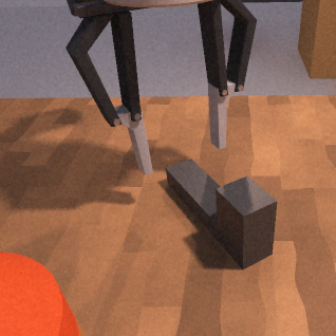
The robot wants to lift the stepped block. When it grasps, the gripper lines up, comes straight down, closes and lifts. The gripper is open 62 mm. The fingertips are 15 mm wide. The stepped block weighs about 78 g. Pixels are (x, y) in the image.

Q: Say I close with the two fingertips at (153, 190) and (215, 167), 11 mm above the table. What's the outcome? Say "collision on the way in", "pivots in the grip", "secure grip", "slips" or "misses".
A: secure grip
